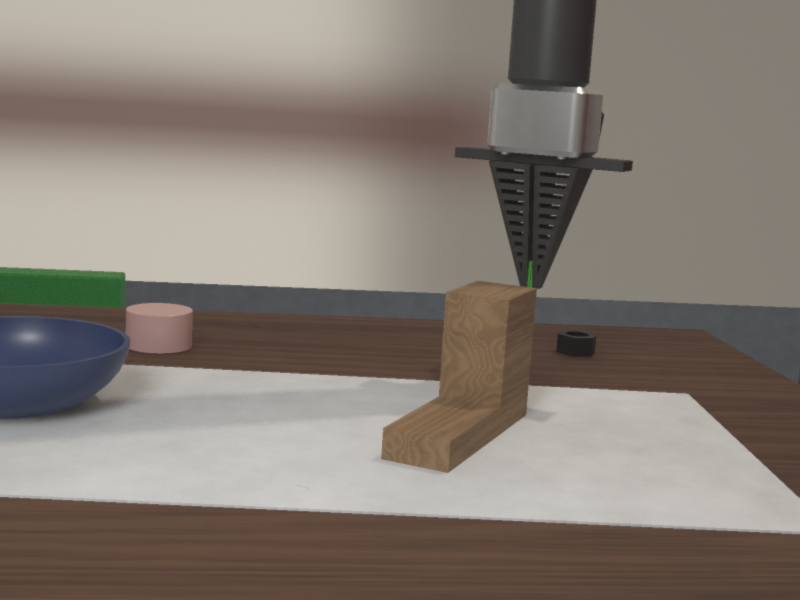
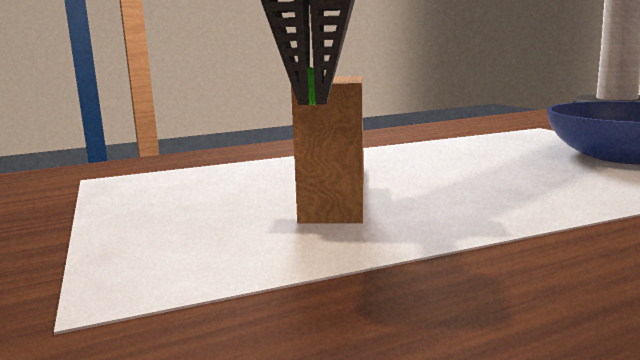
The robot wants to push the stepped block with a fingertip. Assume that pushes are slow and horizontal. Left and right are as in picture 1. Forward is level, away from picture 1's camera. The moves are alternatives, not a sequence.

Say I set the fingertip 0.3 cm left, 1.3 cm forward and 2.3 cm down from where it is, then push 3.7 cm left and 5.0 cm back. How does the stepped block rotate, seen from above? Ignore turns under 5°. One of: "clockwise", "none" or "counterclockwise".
counterclockwise

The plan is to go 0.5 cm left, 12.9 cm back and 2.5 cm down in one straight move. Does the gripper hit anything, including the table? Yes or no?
Yes
